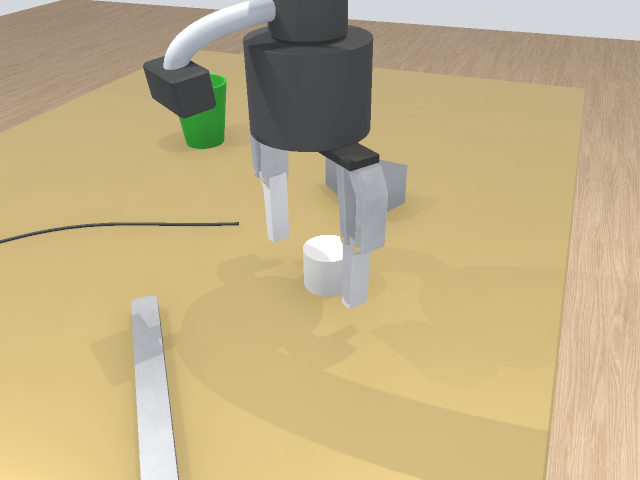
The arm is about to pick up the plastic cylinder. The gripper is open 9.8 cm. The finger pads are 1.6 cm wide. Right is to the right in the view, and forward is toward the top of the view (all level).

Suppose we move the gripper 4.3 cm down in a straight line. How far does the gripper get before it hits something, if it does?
About 2.5 cm
